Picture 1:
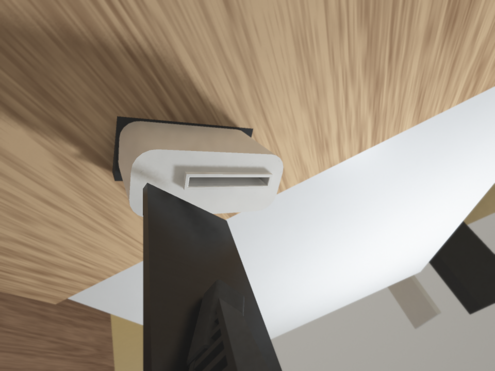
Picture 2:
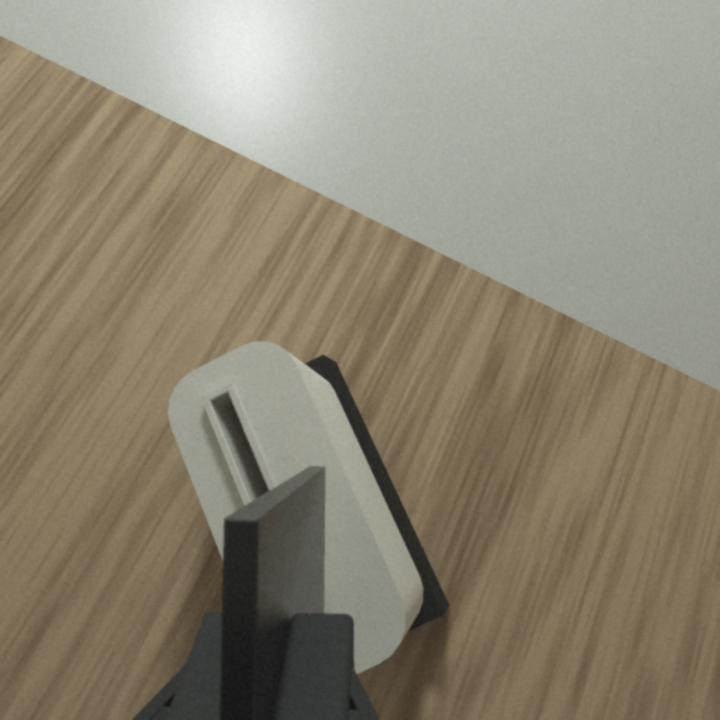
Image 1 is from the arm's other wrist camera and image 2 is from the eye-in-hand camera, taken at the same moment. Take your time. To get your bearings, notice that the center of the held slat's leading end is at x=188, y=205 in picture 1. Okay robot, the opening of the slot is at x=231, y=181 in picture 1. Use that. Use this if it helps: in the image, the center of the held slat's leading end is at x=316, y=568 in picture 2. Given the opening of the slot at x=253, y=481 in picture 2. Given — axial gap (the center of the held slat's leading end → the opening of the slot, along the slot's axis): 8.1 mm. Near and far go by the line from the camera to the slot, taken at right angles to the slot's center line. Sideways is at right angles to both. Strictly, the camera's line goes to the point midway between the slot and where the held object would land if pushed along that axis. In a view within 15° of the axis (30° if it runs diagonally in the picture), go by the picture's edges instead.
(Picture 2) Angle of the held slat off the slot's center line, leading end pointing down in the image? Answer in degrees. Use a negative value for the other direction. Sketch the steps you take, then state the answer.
Leading end at x=316, y=568
50 mm back along its center line: x=284, y=642
If it were straight, that would be at x=233, y=602
The difference has a component of 45.6 px down in the image
At about 7.49 px/mm, that's 45.6 / 7.49 = 6.1 mm
Its back end leans asin(6.1 / 50) = 7° that way, so its leading end points up in the image
Answer: -7

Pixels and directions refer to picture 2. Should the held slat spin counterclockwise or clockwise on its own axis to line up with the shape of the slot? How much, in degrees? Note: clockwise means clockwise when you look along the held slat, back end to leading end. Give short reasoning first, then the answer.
Across its leading end, its midline runs from x=308, y=568 to x=324, y=568
Matched to the slot, that would run from x=309, y=572 to x=323, y=565
So it's rolled about 26° clockwise
Answer: 26° counterclockwise

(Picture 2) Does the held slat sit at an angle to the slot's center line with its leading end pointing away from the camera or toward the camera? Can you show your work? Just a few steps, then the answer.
Leading end at x=316, y=568
50 mm back along its center line: x=284, y=642
If it were straight, that would be at x=233, y=602
The difference has a component of 45.5 px toward the camera
At about 6.82 px/mm, that's 45.5 / 6.82 = 6.7 mm
Its back end leans asin(6.7 / 50) = 8° that way, so its leading end points away from the camera
Answer: away

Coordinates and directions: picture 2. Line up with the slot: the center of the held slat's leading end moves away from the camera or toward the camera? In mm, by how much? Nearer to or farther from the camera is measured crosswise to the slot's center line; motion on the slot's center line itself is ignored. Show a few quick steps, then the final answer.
Picture 2: leading end at x=316, y=568, slot at x=253, y=481
Picture 1: leading end at x=188, y=205, slot at x=231, y=181
Let g be the gap along the axis, d the offset away from picture 2's camera, and s the offset downward in picture 2
s ≈ 20.3 mm
In picture 2 it looks -14.9 mm out along the axis: 0.32 g + 0.93 d - 0.18 s = -14.9
In picture 1 it looks -5.5 mm out along the axis: 0.59 g - 0.32 d - 0.74 s = -5.5
Solving: g = 8.1 mm, d = -14.9 mm
Answer: 14.9 mm away

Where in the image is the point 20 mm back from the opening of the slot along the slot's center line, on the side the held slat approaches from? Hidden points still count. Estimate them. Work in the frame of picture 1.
x=249, y=201

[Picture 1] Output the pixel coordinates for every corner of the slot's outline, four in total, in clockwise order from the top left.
x=189, y=177, x=269, y=177, x=267, y=185, x=188, y=186

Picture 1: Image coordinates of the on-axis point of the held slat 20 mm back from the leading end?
x=194, y=234

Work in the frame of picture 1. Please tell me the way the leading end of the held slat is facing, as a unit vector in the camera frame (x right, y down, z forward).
[-0.28, -0.52, 0.81]

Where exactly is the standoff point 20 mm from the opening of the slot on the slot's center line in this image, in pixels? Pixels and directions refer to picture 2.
x=221, y=479

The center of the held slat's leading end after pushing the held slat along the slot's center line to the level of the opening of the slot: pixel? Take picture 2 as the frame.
x=325, y=565

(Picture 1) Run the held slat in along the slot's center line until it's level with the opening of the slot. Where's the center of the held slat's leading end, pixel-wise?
x=183, y=197

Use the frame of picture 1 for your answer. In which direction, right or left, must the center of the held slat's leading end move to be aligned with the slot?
right

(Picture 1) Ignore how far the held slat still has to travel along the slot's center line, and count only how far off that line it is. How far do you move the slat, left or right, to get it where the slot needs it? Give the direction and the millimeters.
23.2 mm right
